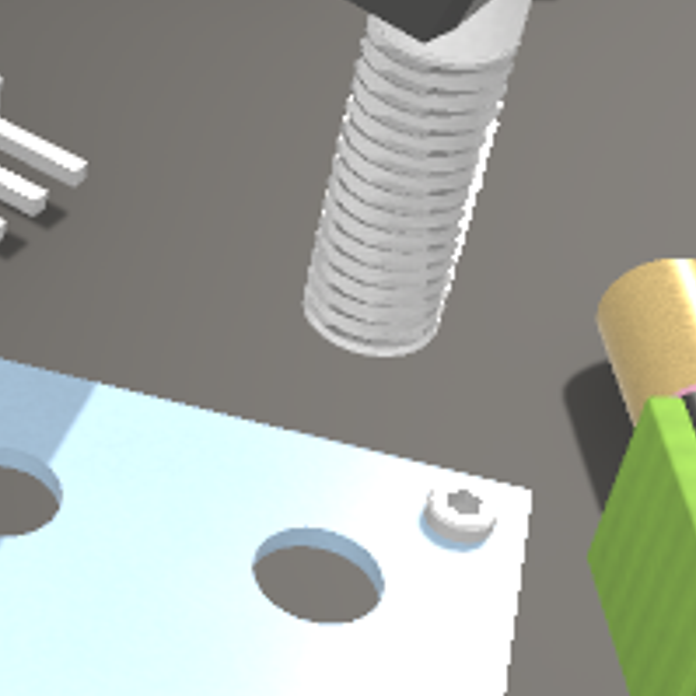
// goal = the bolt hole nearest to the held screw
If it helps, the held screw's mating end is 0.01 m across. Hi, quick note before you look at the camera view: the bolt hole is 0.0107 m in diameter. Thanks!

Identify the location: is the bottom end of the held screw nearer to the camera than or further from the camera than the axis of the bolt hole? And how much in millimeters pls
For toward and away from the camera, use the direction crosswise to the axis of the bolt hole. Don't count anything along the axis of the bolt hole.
nearer, 1.5 mm

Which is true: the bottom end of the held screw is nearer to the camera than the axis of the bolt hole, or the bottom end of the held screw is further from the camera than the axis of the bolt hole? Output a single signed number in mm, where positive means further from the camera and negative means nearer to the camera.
-1.5

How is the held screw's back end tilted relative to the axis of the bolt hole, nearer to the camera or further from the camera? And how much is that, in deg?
further, 1 degree
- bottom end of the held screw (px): [369, 315]
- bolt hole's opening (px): [318, 574]
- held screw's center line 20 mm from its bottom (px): [428, 83]
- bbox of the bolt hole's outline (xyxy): [252, 527, 384, 624]
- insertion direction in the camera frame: [-0.04, 0.76, 0.65]
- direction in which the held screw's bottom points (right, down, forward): [-0.04, 0.77, 0.64]
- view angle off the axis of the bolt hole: 45 degrees
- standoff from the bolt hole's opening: 28.5 mm
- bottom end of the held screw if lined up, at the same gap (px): [387, 306]
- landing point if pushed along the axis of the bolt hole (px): [301, 583]
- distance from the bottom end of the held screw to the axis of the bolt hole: 1.8 mm
